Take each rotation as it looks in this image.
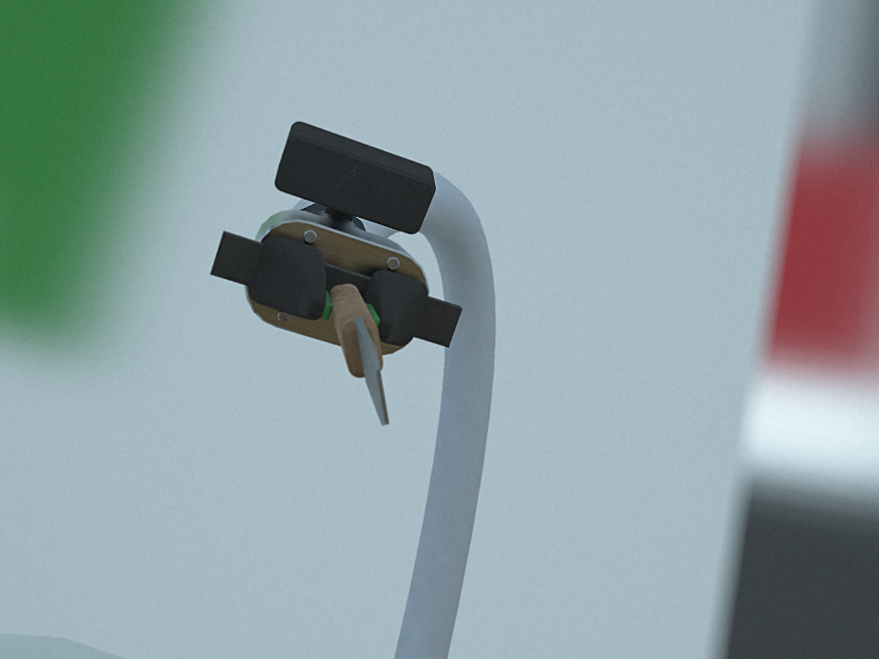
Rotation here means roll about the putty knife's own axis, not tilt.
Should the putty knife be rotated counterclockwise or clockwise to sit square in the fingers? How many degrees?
clockwise, 28°

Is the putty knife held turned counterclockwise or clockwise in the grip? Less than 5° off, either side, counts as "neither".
counterclockwise
